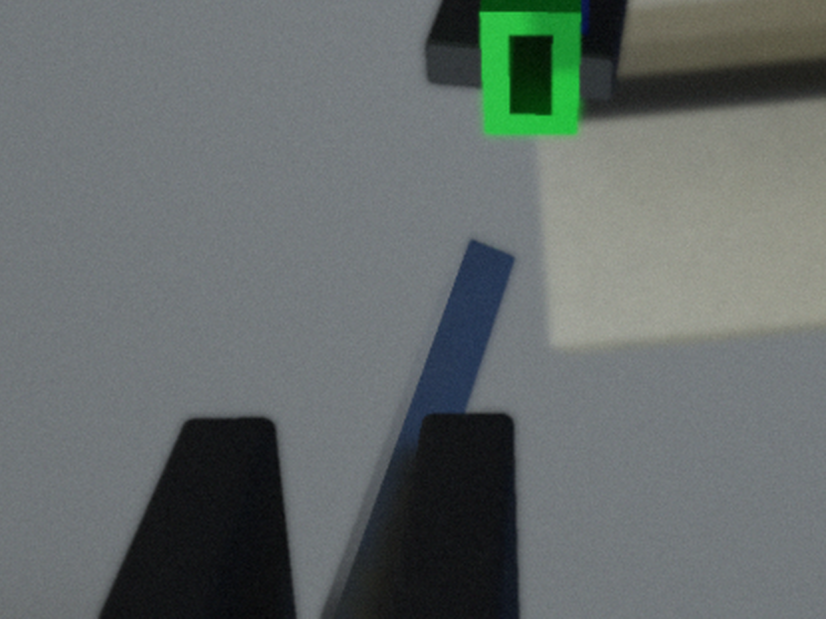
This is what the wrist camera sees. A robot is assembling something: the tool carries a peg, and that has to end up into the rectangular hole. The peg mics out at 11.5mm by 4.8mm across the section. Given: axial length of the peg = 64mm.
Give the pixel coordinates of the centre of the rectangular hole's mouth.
x=530, y=75

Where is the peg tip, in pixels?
x=477, y=272

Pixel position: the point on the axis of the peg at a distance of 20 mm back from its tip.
x=411, y=462

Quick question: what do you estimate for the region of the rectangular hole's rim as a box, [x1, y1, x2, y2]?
[508, 34, 552, 115]

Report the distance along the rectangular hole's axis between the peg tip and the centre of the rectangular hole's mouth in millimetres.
29.2 mm

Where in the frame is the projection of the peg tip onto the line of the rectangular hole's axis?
x=522, y=255

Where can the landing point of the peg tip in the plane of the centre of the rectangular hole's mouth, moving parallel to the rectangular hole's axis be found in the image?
x=492, y=91

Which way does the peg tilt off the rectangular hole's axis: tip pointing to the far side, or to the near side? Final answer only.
near side

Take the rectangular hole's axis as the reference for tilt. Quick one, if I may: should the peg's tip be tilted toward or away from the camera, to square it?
Away

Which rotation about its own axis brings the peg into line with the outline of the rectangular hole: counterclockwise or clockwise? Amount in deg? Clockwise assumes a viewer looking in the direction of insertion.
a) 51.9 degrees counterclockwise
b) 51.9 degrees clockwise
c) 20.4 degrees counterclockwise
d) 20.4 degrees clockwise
c

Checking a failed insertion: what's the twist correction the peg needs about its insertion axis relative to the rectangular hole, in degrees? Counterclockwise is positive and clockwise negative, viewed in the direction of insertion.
20.4°

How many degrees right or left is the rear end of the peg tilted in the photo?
13.0° left.

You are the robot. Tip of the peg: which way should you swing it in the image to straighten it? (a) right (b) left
b

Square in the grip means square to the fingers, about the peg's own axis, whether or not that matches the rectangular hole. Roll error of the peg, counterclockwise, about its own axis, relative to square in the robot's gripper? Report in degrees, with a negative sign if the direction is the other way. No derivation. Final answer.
-20.3

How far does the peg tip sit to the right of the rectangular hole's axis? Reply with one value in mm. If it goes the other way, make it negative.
-4.3

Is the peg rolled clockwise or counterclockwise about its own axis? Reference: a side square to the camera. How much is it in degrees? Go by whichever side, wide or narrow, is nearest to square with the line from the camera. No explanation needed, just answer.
6.6 degrees clockwise

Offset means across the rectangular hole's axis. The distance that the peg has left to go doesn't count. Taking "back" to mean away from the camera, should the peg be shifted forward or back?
forward
